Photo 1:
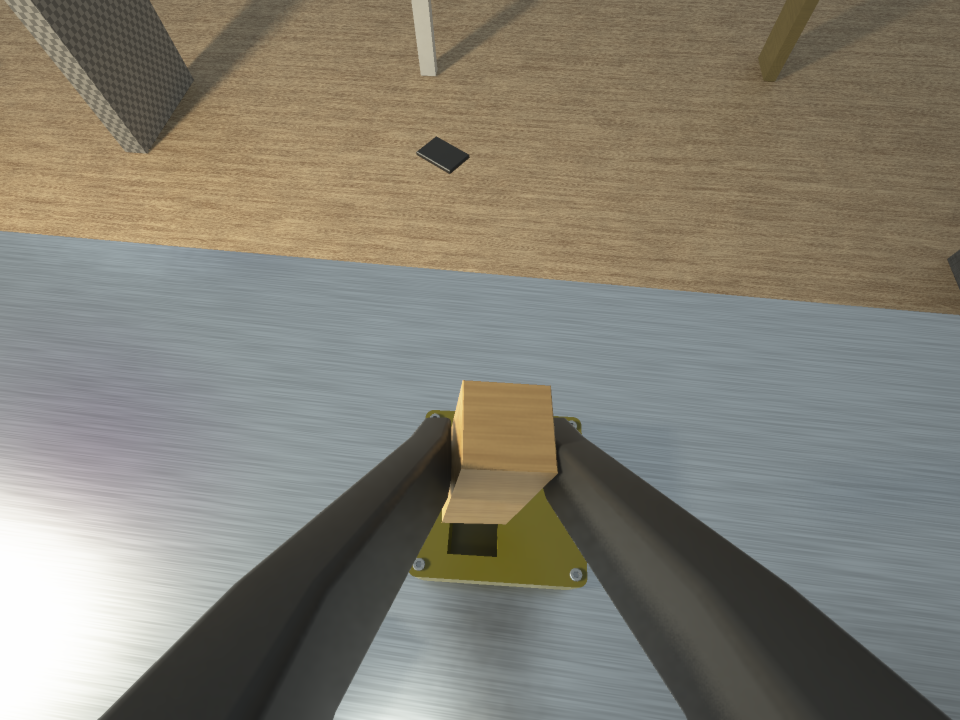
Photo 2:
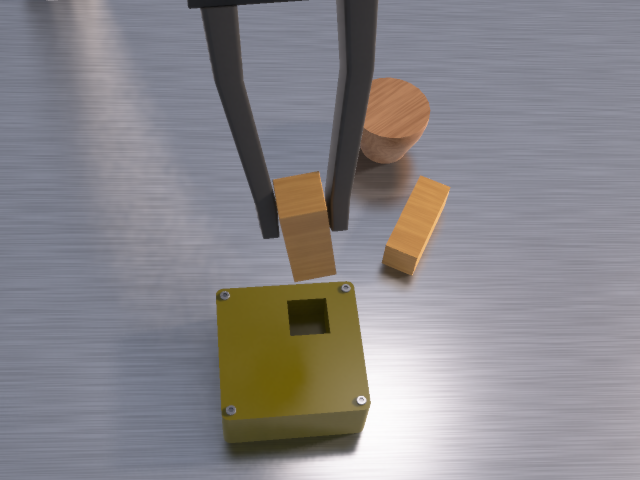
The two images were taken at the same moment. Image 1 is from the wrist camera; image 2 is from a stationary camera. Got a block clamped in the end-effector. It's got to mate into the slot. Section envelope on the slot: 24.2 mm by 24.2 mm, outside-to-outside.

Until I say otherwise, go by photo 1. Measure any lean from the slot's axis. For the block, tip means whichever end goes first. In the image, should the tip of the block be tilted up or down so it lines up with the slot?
up

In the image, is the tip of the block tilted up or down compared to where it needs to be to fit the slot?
down
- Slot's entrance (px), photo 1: [473, 529]
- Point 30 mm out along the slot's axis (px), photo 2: [311, 292]
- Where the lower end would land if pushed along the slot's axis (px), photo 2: [305, 321]
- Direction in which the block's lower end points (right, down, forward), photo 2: [0.08, 0.49, 0.86]
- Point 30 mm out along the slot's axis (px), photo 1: [471, 519]
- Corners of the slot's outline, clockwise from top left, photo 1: [451, 502], [499, 505], [496, 557], [447, 553]

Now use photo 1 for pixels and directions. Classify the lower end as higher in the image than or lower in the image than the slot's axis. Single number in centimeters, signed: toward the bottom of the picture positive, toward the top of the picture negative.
-0.3

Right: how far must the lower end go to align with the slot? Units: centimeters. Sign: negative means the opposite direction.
-0.2

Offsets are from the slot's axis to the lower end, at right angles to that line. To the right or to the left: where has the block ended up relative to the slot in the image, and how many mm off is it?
To the right, 2 mm
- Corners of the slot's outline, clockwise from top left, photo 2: [286, 300], [326, 298], [330, 333], [290, 336]
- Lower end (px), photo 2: [312, 260]
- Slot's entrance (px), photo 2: [308, 316]
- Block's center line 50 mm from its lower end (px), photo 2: [302, 211]
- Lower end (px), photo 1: [474, 491]

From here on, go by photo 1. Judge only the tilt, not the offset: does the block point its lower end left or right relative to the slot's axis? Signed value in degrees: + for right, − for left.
-8.9

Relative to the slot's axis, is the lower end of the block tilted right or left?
Left
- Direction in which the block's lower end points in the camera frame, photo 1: [-0.14, 0.48, 0.87]
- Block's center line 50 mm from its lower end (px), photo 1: [497, 445]
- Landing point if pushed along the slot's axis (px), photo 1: [478, 522]

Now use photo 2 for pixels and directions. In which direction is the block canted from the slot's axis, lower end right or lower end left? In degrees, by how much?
Right, 8.2°

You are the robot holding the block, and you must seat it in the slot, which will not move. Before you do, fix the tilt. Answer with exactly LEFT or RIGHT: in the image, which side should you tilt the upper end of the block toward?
RIGHT
